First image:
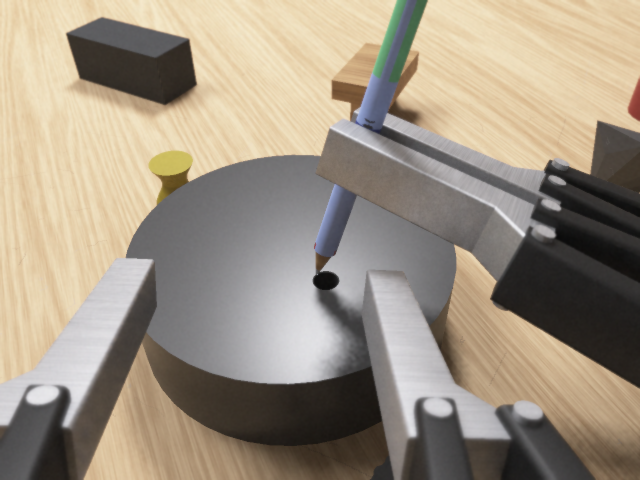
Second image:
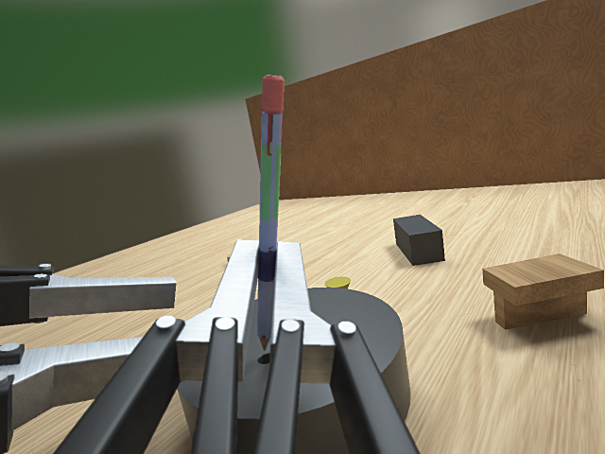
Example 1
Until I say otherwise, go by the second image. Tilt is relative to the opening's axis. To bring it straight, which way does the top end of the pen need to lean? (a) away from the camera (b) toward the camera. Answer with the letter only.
a

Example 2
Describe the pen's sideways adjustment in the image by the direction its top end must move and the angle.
Left, 11°

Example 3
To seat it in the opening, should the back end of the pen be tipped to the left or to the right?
left

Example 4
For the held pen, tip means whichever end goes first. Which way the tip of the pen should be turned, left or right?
It should be turned to the right.

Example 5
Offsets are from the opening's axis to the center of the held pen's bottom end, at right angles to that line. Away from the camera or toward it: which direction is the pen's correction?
Toward the camera.
